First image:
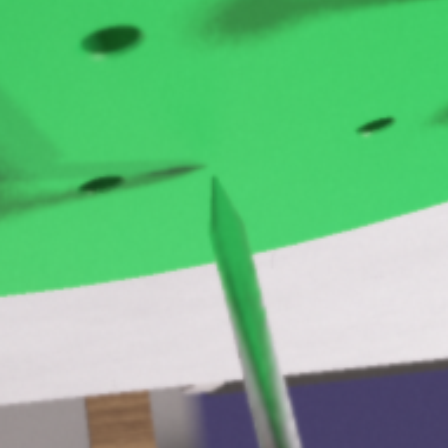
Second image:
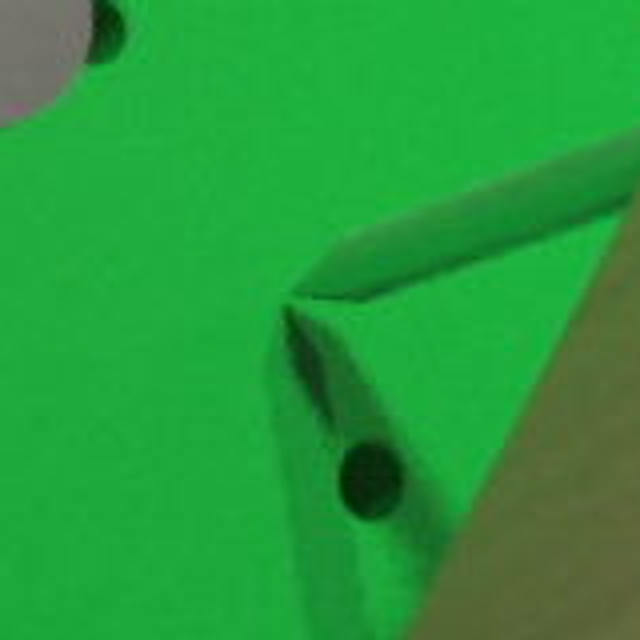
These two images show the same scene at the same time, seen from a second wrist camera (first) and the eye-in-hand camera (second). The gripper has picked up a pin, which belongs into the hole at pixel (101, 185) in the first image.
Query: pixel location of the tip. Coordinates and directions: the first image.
(214, 176)

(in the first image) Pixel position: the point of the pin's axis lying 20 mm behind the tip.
(256, 347)

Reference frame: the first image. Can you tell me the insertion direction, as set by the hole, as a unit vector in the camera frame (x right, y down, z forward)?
[-0.30, -0.94, 0.14]

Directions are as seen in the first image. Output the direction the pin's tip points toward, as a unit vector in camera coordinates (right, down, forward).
[-0.25, -0.95, 0.17]

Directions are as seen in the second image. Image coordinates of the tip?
(294, 292)

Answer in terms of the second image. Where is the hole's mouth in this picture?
(374, 481)

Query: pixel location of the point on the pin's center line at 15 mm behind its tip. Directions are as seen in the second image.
(455, 233)

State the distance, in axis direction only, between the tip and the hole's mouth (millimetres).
1

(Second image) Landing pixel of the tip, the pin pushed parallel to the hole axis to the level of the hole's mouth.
(281, 298)

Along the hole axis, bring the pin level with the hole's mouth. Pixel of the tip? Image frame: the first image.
(210, 165)

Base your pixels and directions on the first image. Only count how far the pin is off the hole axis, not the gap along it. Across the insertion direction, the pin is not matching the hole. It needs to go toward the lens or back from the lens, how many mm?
Toward the lens, 3 mm.

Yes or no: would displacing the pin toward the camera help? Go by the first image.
Yes

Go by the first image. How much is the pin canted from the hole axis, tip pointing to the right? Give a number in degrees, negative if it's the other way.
3

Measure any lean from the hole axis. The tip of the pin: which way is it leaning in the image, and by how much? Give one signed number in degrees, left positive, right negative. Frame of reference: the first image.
-3°

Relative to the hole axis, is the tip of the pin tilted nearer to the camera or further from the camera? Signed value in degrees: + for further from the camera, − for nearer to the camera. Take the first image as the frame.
1

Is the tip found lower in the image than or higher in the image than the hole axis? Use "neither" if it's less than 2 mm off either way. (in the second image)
higher
